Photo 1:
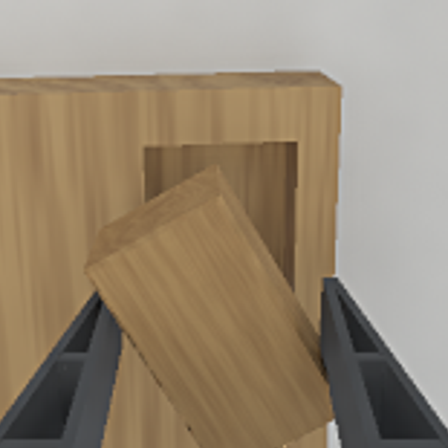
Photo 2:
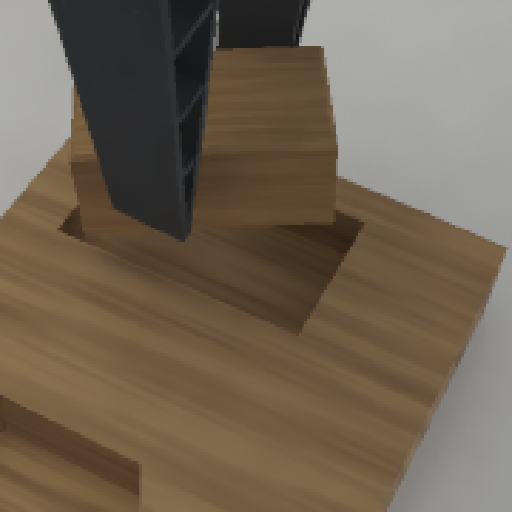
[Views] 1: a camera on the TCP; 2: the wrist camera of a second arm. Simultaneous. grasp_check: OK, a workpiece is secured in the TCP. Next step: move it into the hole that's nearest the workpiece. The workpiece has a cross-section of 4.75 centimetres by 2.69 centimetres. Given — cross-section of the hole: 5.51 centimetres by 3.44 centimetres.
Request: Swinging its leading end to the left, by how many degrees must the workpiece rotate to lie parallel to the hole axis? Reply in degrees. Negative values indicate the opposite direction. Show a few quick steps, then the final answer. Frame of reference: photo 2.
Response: Leading end at x=206, y=178
10 mm back along its center line: x=204, y=143
If it were straight, that would be at x=208, y=141
The difference has a component of 4.5 px to the left
At about 5.25 px/mm, that's 4.5 / 5.25 = 0.9 mm
Its tail end leans asin(0.9 / 10) = 5° that way, so its leading end points to the right
Final answer: 5
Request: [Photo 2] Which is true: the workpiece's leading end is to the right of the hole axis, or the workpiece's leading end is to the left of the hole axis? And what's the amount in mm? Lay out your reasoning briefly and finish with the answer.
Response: Leading end at x=206, y=178, hole at x=213, y=225
Gap along the axis ≈ 16.5 mm
Pushed straight in, it lands at x=202, y=233
Its miss has a component of 9.9 px to the left
Scale that way ≈ 4.81 px/mm
Offset = 9.9 / 4.81 = 2.1 mm
Final answer: Left, 2.1 mm
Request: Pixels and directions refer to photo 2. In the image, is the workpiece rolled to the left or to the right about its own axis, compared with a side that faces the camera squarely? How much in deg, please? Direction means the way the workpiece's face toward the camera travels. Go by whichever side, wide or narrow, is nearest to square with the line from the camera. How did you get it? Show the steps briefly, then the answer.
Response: Across its leading end, its midline runs from x=90, y=184 to x=322, y=172
Square to the camera, that would run from x=90, y=185 to x=321, y=172
So it's rolled about 1° to the left
Final answer: Left, 1 degree
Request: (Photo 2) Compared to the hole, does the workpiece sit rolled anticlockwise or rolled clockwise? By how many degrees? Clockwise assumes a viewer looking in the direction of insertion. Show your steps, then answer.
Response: Across its leading end, its midline runs from x=90, y=184 to x=322, y=172
Matched to the hole, that would run from x=106, y=142 to x=312, y=217
So it's rolled about 29° anticlockwise
Final answer: Anticlockwise, 29 degrees
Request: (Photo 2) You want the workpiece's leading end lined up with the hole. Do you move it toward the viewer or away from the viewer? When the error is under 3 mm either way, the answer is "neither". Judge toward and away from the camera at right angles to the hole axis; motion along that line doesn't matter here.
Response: neither
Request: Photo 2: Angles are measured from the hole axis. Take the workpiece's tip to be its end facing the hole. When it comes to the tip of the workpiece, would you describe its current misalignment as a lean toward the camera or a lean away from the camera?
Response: Away
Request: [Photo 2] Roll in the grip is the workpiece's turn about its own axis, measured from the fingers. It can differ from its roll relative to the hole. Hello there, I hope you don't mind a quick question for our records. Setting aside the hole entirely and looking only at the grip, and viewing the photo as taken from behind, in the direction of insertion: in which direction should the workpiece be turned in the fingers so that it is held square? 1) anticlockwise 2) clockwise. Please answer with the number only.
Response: 2
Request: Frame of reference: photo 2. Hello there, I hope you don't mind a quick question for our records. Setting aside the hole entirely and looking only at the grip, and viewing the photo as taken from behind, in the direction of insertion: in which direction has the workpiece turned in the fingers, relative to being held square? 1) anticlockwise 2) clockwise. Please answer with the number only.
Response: 1
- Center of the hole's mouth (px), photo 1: x=221, y=258
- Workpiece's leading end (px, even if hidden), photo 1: x=217, y=290
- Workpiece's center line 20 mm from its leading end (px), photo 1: x=220, y=338
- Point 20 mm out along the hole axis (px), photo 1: x=233, y=301
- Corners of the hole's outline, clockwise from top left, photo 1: x=142, y=146, x=298, y=141, x=292, y=359, x=150, y=369
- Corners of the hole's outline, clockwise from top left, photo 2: x=138, y=130, x=365, y=222, x=297, y=336, x=56, y=230
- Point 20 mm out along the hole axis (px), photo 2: x=218, y=157
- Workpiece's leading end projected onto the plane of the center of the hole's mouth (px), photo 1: x=208, y=256
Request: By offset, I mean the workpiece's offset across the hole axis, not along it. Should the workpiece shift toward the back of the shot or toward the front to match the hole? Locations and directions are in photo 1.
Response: Toward the back
